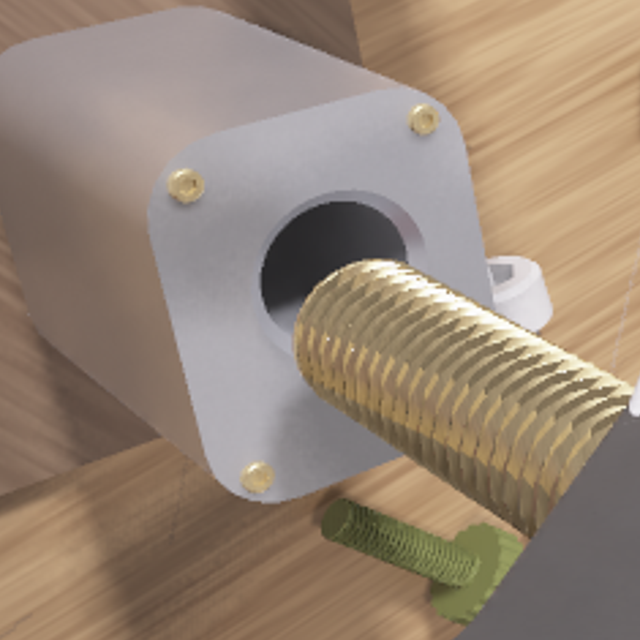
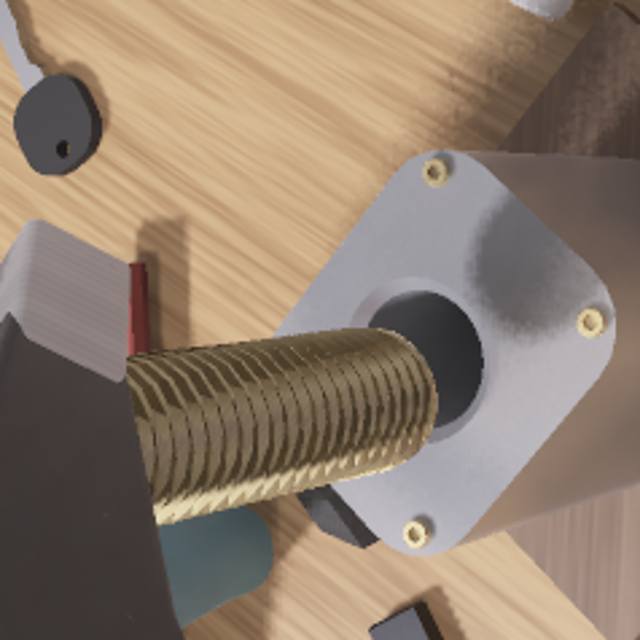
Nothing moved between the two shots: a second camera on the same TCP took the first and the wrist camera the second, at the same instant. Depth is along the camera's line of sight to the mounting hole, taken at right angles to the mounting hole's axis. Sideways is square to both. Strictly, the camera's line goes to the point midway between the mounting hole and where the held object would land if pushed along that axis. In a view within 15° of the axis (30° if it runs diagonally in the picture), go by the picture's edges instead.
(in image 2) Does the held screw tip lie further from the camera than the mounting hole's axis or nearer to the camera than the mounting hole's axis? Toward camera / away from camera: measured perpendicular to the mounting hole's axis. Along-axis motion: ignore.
nearer

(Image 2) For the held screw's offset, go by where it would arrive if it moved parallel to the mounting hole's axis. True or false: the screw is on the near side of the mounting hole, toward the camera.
True

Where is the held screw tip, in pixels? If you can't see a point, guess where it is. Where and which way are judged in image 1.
[366, 331]

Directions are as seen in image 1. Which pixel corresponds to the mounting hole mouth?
[342, 277]

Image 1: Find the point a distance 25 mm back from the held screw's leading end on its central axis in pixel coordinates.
[461, 388]

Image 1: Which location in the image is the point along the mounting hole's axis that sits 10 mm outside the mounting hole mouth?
[375, 296]

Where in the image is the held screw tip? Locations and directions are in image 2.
[376, 397]

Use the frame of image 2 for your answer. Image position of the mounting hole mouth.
[414, 360]

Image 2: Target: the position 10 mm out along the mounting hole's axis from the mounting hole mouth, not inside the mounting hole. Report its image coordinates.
[381, 365]

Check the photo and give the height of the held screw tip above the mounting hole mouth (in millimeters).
19.0

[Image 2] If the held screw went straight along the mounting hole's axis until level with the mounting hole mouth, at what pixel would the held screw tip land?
[441, 386]

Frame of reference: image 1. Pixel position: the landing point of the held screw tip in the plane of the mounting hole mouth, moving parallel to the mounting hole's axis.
[302, 292]

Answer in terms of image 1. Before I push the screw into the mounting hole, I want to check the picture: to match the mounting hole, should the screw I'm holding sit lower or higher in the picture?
higher
